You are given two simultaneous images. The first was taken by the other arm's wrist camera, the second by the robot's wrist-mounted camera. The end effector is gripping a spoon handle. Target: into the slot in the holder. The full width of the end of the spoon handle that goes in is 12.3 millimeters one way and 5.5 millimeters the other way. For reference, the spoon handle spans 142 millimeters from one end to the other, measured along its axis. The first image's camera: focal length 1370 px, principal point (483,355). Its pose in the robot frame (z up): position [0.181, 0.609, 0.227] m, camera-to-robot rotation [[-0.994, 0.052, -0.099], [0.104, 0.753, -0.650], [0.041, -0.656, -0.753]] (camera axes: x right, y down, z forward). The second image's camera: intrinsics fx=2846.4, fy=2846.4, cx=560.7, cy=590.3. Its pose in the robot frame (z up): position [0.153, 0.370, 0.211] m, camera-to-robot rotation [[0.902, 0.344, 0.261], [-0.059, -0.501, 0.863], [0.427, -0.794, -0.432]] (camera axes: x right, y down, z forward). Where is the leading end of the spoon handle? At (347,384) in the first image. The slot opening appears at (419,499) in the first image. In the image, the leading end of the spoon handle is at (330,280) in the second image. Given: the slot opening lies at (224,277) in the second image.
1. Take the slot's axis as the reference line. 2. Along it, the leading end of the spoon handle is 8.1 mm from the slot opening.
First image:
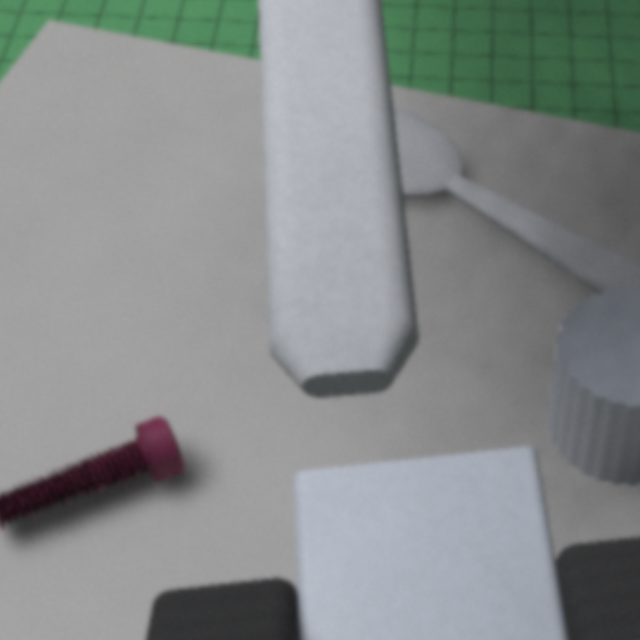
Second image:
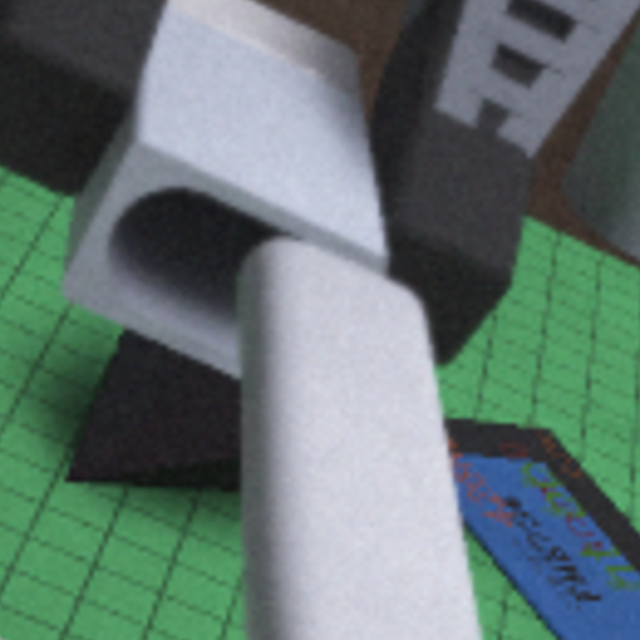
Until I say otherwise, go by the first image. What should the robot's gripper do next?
Shift the spoon handle 5 mm to the right and 5 mm away from the viewer. Then guide it straight in.
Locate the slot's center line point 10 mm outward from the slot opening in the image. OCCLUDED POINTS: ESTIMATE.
(408,396)
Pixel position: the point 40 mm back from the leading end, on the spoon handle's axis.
(323,49)
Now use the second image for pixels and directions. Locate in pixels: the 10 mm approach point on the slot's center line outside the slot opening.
(225,332)
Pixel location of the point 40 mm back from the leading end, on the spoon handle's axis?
(356,549)
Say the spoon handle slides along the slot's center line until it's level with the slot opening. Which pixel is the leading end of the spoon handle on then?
(326,238)
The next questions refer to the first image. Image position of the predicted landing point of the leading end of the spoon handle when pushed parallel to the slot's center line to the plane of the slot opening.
(353,469)
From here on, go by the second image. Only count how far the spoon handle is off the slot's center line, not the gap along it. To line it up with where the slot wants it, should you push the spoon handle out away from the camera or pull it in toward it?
Push out
